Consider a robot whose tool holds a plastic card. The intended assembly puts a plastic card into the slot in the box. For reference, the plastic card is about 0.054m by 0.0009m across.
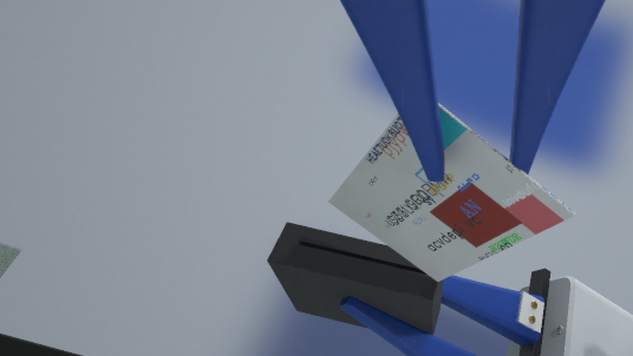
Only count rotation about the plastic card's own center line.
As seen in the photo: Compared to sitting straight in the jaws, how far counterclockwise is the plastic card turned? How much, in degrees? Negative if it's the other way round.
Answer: -28.9
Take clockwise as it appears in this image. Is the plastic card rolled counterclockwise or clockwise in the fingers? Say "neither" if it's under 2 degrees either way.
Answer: Clockwise
